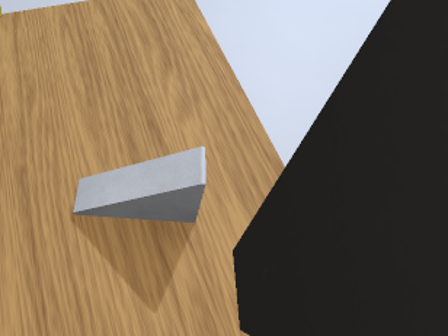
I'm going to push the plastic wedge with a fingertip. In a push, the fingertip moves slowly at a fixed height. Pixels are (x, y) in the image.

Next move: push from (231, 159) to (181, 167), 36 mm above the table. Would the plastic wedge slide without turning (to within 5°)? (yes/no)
yes
